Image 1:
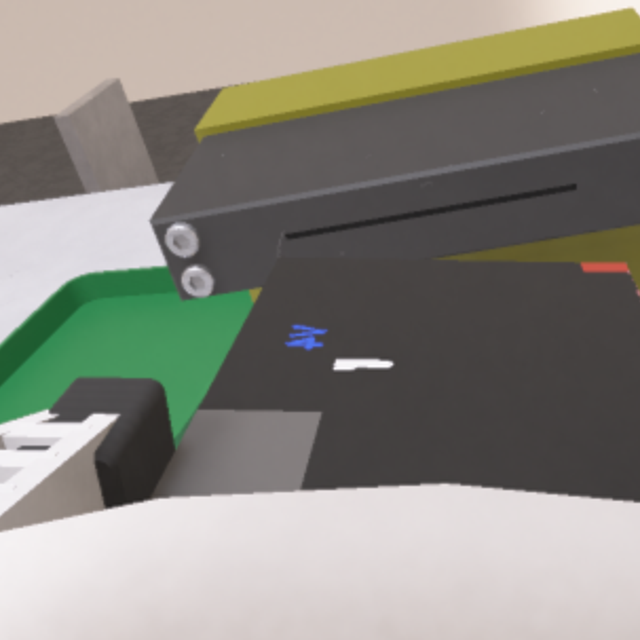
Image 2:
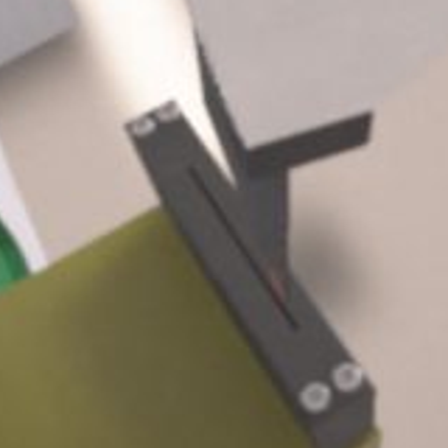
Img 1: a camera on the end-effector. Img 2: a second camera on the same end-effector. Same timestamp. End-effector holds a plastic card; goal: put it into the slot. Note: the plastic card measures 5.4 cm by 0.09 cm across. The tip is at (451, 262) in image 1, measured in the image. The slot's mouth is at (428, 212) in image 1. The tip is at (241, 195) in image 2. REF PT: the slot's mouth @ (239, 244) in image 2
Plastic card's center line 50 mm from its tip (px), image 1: (448, 412)
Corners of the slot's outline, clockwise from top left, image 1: (290, 233), (570, 184), (570, 191), (292, 239)
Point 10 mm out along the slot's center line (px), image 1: (427, 234)
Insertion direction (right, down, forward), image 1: [0.02, -0.65, 0.76]
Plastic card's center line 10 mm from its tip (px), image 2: (239, 169)
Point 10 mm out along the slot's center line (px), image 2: (233, 225)
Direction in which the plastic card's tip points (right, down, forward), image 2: [0.04, 0.64, 0.77]
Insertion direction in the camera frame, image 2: [0.14, 0.59, 0.79]
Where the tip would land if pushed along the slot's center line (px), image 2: (258, 252)
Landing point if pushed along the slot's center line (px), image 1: (450, 193)

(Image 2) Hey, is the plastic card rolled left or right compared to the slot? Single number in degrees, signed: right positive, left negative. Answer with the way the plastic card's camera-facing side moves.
-11

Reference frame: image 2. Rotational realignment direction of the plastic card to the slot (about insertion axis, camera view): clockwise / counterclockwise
counterclockwise

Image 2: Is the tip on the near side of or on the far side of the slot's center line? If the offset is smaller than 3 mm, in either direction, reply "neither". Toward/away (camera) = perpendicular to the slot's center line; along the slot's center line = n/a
Near side

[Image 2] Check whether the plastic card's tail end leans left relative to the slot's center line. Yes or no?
No

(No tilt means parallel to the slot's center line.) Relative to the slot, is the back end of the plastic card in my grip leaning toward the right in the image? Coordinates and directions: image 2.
Yes
